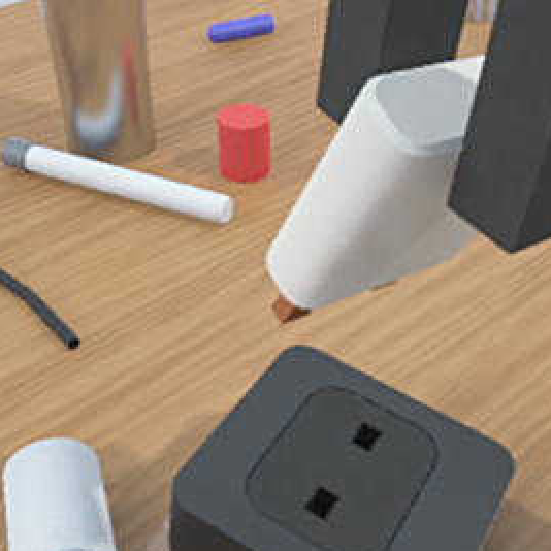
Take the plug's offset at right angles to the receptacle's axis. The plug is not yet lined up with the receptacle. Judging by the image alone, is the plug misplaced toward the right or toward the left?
Toward the left

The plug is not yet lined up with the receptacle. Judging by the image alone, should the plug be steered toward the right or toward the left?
Toward the right

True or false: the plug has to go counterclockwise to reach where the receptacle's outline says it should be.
True.

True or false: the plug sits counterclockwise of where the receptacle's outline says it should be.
False.

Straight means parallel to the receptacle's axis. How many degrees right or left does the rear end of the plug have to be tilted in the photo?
15° left.

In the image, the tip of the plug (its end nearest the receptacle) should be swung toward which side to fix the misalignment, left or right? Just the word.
right

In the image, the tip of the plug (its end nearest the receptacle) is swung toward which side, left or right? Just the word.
left

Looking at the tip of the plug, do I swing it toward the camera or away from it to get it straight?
Toward

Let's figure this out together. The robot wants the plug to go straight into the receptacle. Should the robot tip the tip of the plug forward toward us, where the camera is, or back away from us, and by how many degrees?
Forward toward us, 11 degrees.

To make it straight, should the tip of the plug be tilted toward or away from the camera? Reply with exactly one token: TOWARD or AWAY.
TOWARD

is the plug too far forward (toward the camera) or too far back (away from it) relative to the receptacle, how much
too far back, 5.4 mm

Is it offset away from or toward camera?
Away

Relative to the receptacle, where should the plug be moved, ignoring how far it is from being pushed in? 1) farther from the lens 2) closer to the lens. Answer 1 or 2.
2
